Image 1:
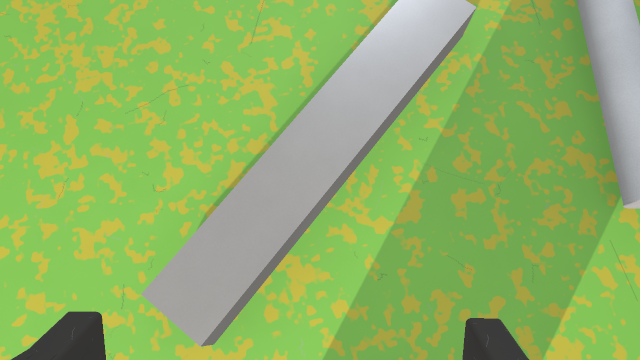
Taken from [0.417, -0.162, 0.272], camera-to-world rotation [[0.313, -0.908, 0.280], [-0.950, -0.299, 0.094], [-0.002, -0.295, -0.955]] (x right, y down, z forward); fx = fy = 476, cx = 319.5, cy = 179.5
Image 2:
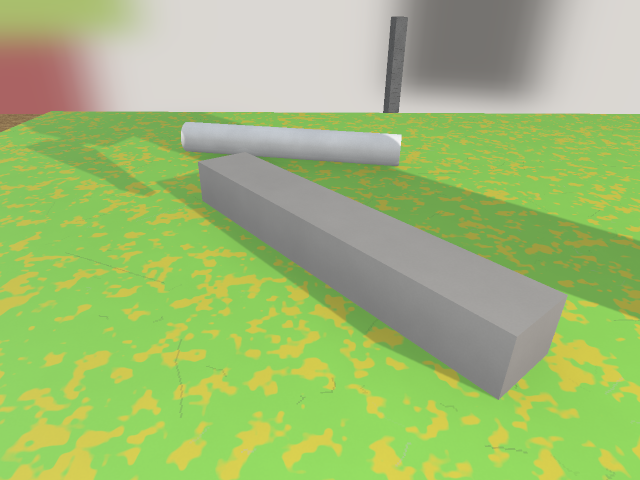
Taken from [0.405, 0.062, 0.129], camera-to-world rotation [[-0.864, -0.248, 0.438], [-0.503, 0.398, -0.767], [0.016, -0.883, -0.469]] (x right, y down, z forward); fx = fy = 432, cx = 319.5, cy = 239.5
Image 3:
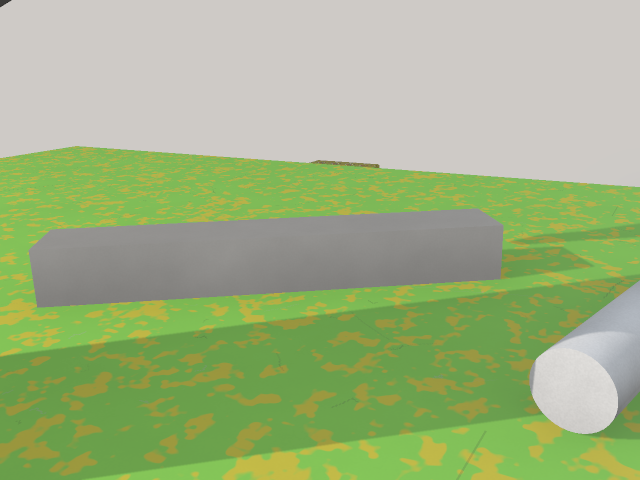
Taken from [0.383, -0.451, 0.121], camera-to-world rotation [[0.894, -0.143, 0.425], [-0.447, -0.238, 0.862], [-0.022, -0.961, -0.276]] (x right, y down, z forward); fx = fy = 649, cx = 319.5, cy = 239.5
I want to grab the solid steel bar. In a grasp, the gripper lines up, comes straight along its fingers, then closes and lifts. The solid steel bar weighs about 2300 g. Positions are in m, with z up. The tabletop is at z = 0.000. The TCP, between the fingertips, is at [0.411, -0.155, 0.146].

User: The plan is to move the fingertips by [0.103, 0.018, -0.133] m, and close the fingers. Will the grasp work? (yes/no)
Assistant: no
